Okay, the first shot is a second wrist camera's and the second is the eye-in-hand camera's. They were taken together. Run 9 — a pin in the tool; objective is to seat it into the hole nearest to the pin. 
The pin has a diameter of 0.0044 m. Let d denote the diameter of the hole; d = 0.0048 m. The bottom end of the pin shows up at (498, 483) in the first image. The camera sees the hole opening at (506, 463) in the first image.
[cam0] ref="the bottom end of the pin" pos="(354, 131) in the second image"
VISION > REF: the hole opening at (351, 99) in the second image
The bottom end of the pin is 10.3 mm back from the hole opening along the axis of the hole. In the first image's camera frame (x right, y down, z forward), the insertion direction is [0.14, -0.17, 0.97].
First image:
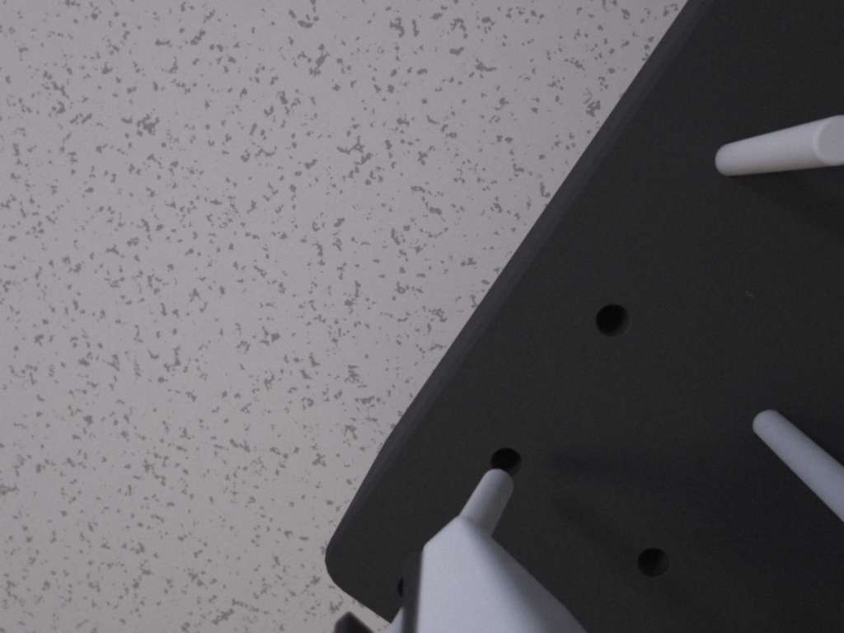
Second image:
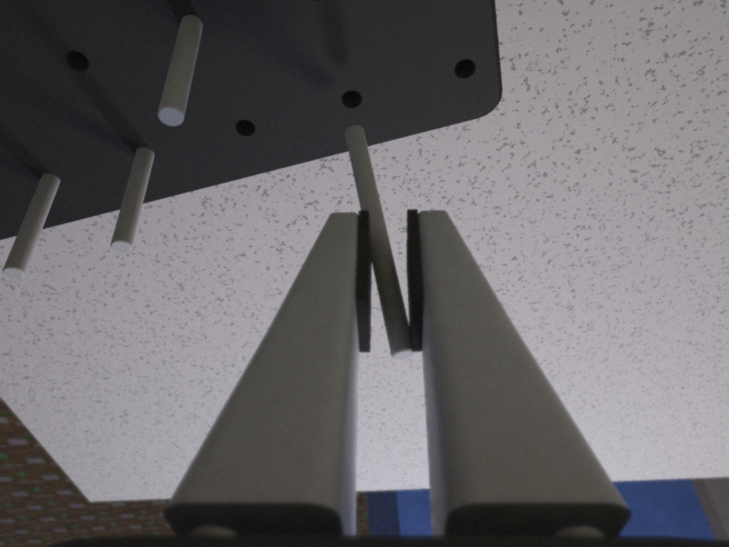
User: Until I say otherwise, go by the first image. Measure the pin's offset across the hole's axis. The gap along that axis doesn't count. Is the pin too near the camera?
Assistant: Yes
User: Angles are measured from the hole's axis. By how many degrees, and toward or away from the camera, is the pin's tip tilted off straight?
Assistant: 2 degrees, away from the camera.
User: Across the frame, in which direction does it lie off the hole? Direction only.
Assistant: left
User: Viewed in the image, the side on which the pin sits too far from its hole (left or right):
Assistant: Left
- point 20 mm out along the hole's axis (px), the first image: (503, 524)
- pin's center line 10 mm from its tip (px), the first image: (482, 512)
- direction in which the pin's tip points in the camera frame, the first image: [0.31, -0.13, 0.94]
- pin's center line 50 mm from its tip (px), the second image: (396, 325)
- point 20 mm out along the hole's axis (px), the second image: (356, 153)
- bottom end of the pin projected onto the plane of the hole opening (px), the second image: (351, 104)
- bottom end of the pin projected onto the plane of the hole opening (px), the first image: (500, 455)
